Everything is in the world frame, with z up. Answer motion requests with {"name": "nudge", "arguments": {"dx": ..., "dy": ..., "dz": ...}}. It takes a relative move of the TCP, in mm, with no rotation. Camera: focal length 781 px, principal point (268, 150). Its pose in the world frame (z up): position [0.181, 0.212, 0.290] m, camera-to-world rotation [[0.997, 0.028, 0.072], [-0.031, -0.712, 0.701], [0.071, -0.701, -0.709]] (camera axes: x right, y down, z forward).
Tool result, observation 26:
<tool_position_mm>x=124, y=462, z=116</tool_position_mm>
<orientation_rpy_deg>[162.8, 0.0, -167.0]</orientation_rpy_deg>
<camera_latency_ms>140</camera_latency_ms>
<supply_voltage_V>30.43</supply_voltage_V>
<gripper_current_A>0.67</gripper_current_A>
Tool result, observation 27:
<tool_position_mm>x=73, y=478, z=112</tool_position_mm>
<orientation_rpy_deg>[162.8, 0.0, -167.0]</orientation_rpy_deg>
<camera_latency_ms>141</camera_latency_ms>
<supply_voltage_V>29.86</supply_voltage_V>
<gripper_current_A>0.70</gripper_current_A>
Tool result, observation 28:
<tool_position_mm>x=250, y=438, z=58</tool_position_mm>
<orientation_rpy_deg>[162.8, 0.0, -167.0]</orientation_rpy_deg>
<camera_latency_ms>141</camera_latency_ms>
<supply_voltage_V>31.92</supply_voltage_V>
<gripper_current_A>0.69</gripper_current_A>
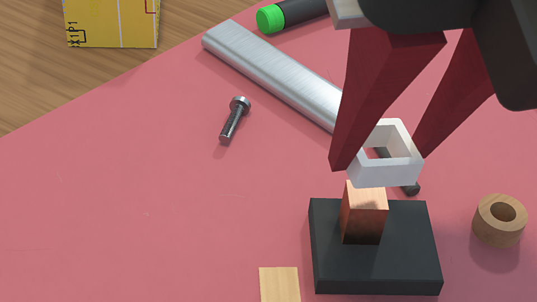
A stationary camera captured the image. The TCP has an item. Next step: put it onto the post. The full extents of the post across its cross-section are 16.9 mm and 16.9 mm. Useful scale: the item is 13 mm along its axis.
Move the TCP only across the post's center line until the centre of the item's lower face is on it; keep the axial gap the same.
{"name": "nudge", "arguments": {"dx": 0, "dy": 0, "dz": 0}}

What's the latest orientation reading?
[162.8, 0.0, -167.0]

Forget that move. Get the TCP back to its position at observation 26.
{"name": "nudge", "arguments": {"dx": -126, "dy": 24, "dz": 58}}

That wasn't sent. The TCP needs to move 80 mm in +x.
{"name": "nudge", "arguments": {"dx": 80, "dy": 0, "dz": 0}}
